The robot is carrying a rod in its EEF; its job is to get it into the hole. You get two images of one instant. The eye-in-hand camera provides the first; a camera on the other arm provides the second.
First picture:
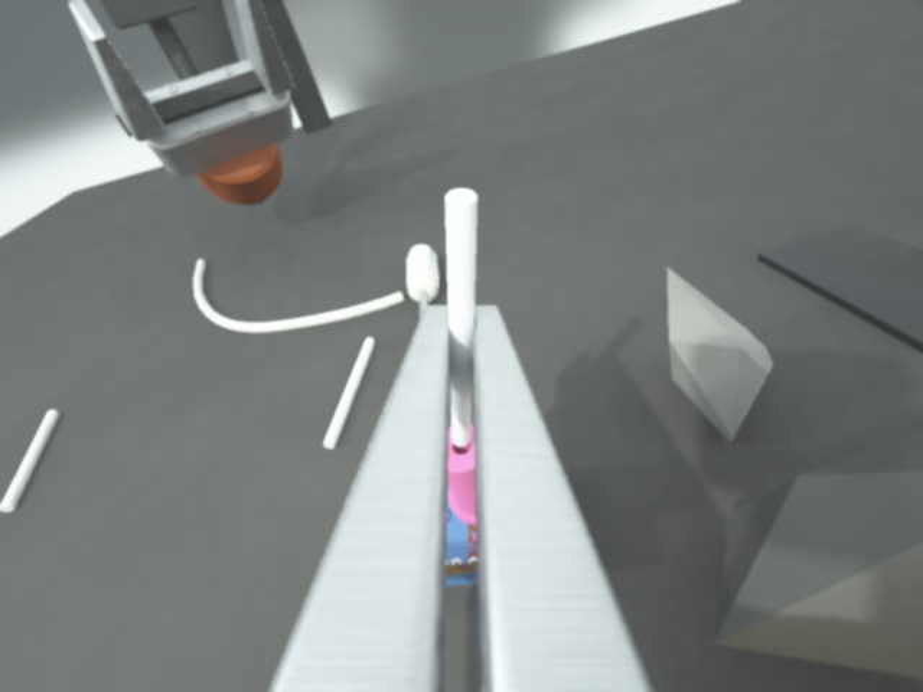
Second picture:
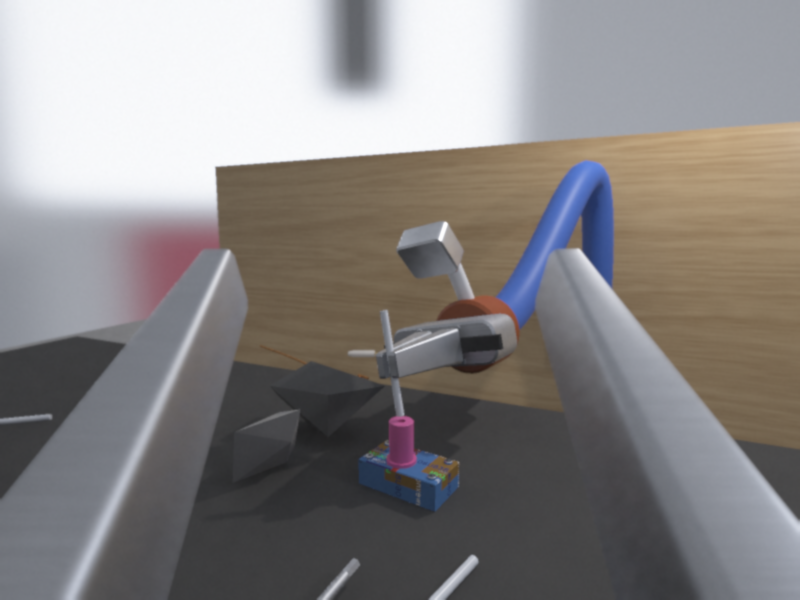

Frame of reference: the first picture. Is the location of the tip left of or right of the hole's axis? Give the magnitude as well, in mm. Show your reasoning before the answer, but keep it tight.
Tip at [461, 439], hole at [461, 446]
Gap along the axis ≈ 3.2 mm
Pushed straight in, it lands at [463, 445]
Its miss has a component of 2.2 px right
Scale that way ≈ 3.48 px/mm
Offset = 2.2 / 3.48 = 0.6 mm
So: Right, 0.6 mm

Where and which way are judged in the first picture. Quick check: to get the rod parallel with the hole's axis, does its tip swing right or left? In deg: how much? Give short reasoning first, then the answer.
Tip at [461, 439]
50 mm back along its center line: [461, 299]
If it were straight, that would be at [409, 297]
The difference has a component of 47.3 px right
At about 4.94 px/mm, that's 47.3 / 4.94 = 9.6 mm
Its top leans asin(9.6 / 50) = 11° that way, so its tip points left
So: Right, 11°

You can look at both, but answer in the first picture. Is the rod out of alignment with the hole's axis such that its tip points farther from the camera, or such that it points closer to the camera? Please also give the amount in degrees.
Farther, 6°
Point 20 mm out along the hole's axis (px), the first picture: [445, 401]
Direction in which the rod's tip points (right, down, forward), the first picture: [0.00, 0.71, 0.70]
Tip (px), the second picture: [400, 416]
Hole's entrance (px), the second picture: [401, 420]
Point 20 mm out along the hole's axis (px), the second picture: [401, 392]
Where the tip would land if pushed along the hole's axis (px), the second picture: [400, 420]
